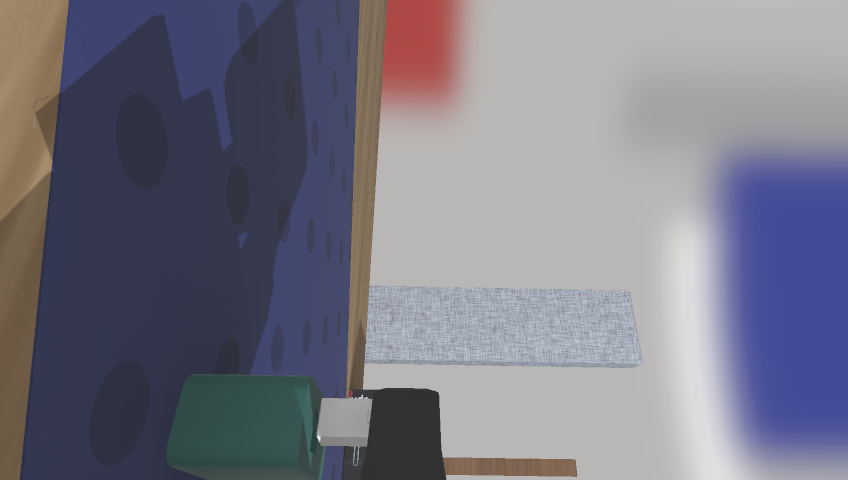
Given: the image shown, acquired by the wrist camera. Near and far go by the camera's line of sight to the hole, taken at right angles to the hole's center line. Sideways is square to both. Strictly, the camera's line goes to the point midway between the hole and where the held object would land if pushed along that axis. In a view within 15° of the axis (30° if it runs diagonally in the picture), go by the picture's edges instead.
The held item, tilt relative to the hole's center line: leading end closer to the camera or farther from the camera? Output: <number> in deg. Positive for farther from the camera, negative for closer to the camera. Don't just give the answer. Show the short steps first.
If it were straight, the held item would be seen about 80° from end-on
It's seen about 80° from end-on
Its rear end leans 80 - 80 = 0°
Final answer: 0
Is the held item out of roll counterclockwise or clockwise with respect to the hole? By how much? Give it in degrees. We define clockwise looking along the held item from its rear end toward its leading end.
7° clockwise
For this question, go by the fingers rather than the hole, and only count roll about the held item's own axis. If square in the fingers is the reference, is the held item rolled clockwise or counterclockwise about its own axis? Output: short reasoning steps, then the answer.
Across its leading end, its midline runs from (318,441) to (323,403)
Square in the fingers, that would run from (317,437) to (323,407)
So it's rolled about 22° counterclockwise
Final answer: counterclockwise
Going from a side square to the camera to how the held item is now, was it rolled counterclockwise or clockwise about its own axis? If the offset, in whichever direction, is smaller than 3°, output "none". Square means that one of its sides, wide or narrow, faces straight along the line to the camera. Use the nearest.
clockwise
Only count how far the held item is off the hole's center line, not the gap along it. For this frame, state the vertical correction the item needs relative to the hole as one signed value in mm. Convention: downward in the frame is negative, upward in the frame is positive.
-2.5 mm
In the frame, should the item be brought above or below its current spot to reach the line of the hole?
Below
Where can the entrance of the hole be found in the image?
(315,432)
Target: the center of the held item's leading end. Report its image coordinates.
(320,421)
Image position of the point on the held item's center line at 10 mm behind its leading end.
(359,422)
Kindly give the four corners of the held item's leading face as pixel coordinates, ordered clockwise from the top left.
(321,397), (325,408), (320,445), (315,436)
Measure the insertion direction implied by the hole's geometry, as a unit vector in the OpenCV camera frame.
[-1.00, -0.02, -0.01]
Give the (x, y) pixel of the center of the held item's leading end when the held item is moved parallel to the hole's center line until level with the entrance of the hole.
(314,421)
